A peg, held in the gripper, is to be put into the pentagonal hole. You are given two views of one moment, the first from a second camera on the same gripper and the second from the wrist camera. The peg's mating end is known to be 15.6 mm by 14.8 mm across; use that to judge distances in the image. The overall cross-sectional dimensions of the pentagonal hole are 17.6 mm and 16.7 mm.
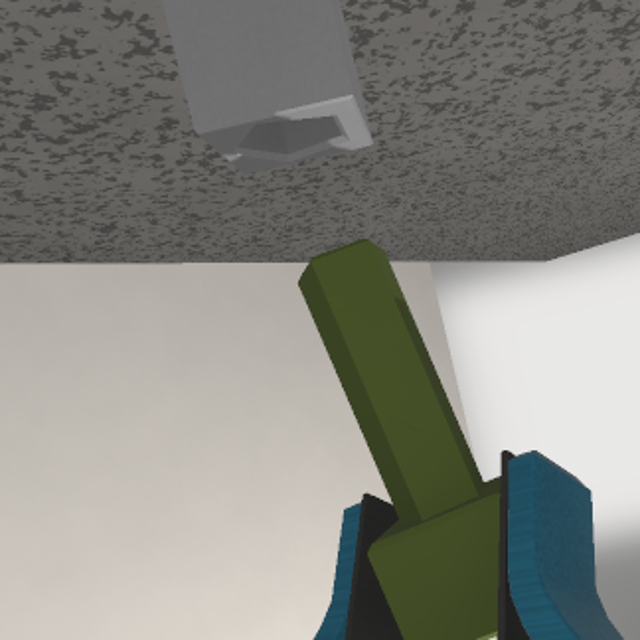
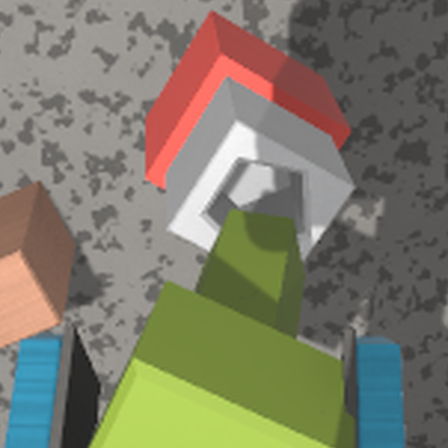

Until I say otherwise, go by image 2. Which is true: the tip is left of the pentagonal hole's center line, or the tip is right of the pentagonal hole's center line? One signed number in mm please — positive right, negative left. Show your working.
Tip at (257, 252), pentagonal hole at (260, 209)
Gap along the axis ≈ 20.0 mm
Pushed straight in, it lands at (246, 202)
Its miss has a component of 12.1 px left
Scale that way ≈ 5.88 px/mm
Offset = 12.1 / 5.88 = 2.1 mm
So: -2.1
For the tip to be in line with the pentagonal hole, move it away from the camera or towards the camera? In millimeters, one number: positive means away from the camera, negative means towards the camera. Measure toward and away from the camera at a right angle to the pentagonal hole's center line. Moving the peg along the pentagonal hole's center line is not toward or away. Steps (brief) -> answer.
Image 2: tip at (257, 252), pentagonal hole at (260, 209)
Image 1: tip at (339, 258), pentagonal hole at (293, 140)
Let g be the gap along the axis, d the offset away from image 2's camera, and s the offset to the right in image 2
s ≈ -2.1 mm
In image 2 it looks 6.2 mm out along the axis: 0.4 g + 0.92 d + 0.01 s = 6.2
In image 1 it looks 18.7 mm out along the axis: 0.94 g - 0.2 d + 0.26 s = 18.7
Solving: g = 20.1 mm, d = -2.0 mm
So: 2.0
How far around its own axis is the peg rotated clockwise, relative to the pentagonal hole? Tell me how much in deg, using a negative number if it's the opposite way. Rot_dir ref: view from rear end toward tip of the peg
-7
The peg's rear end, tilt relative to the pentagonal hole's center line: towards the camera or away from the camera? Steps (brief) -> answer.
Tip at (257, 252)
50 mm back along its center line: (213, 425)
If it were straight, that would be at (297, 443)
The difference has a component of 30.2 px towards the camera
At about 7.58 px/mm, that's 30.2 / 7.58 = 4.0 mm
Its rear end leans asin(4.0 / 50) = 5° that way, so its tip points away from the camera
So: Towards
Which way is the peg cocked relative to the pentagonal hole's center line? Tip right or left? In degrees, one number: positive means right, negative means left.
10
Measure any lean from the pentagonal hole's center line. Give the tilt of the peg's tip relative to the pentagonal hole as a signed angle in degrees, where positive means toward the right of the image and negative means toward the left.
+10°
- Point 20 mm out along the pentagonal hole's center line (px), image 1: (322, 261)
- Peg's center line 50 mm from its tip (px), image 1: (459, 537)
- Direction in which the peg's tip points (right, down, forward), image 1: [-0.39, -0.92, -0.01]
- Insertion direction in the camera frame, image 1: [-0.22, -0.97, -0.07]
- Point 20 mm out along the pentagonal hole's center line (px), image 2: (272, 259)
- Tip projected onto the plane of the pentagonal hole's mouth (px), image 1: (309, 136)
